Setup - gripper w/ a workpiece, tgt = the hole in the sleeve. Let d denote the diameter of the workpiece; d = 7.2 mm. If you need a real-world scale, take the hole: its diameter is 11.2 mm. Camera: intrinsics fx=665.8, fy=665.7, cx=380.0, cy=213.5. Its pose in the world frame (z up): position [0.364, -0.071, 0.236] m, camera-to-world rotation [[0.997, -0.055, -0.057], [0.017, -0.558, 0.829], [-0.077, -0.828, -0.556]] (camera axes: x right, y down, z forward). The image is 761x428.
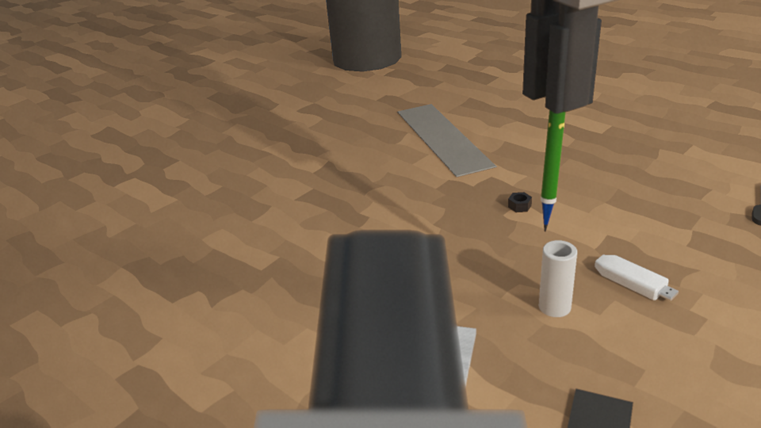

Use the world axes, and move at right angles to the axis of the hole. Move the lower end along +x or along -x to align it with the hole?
+x

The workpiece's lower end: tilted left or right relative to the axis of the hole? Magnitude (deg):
Left, 1°

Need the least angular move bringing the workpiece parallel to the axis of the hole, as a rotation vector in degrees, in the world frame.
[7, -3, 0]

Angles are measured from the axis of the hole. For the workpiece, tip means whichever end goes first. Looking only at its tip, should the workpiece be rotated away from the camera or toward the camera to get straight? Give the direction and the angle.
Away from the camera, 7°

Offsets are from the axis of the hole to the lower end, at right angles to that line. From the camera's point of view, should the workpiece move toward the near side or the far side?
Toward the near side.

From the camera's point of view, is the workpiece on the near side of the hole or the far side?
The far side.
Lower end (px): [545, 231]
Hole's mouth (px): [559, 249]
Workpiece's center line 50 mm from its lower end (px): [555, 134]
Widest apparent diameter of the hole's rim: 24 px
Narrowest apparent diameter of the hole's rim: 14 px
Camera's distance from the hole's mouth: 33.3 cm
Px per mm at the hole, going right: 2.2
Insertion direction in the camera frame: [0.08, 0.83, 0.56]
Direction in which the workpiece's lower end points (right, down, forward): [0.02, 0.89, 0.46]
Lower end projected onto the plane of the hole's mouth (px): [544, 241]
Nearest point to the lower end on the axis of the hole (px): [560, 239]
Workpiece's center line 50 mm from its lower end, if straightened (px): [551, 139]
